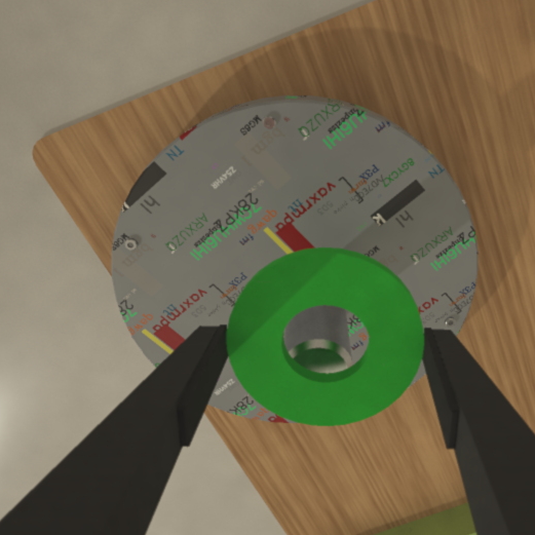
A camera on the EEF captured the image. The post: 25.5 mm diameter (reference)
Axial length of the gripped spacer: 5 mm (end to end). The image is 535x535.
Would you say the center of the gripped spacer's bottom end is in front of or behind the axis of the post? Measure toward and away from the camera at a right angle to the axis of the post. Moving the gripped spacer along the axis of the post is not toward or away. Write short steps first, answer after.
Leading end at [326, 336], post at [317, 372]
Gap along the axis ≈ 8.3 mm
Pushed straight on, it lands at [325, 321]
Its miss has a component of 51.1 px toward the viewer
Scale that way ≈ 2.41 px/mm
Offset = 51.1 / 2.41 = 21.2 mm
So: in front
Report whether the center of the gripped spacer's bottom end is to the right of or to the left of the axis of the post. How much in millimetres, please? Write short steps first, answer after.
Leading end at [326, 336], post at [317, 372]
Gap along the axis ≈ 8.3 mm
Pushed straight on, it lands at [325, 321]
Its miss has a component of 9.9 px to the right
Scale that way ≈ 2.92 px/mm
Offset = 9.9 / 2.92 = 3.4 mm
So: 3.4 mm right
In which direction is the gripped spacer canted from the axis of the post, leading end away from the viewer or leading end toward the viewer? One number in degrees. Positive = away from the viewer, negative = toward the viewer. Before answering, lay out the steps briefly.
Leading end at [326, 336]
10 mm back along its center line: [324, 354]
If it were straight, that would be at [327, 357]
The difference has a component of 2.1 px toward the viewer
At about 2.76 px/mm, that's 2.1 / 2.76 = 0.8 mm
Its tail end leans asin(0.8 / 10) = 5° that way, so its leading end points away from the viewer
So: +5
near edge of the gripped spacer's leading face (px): [324, 247]
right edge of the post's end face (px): [347, 371]
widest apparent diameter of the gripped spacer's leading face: 191 px
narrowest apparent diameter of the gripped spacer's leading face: 167 px
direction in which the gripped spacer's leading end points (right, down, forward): [-0.02, -0.28, 0.96]
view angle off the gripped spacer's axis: 32°
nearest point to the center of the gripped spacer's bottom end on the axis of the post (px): [317, 390]
